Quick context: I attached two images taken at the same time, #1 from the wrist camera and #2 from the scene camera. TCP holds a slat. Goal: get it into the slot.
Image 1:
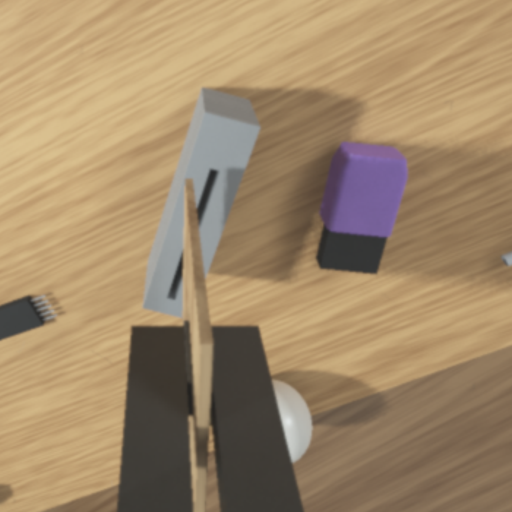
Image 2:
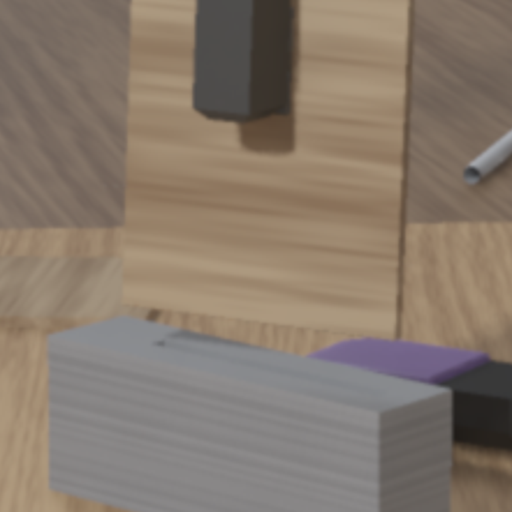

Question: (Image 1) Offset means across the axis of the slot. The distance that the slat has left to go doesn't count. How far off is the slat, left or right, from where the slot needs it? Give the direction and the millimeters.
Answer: 2 mm left

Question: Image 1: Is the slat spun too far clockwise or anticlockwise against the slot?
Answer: anticlockwise

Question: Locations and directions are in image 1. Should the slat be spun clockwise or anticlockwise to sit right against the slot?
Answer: clockwise

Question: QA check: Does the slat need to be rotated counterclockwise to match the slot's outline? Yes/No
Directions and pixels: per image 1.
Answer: No

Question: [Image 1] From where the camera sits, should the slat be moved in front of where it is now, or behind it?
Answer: behind

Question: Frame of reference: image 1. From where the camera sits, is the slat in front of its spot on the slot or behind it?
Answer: in front

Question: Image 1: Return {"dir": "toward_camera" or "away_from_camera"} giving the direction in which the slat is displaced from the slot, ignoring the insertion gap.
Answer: {"dir": "toward_camera"}

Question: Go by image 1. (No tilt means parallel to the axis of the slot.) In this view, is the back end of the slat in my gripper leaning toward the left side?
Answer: No

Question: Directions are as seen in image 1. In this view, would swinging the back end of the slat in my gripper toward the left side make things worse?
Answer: No
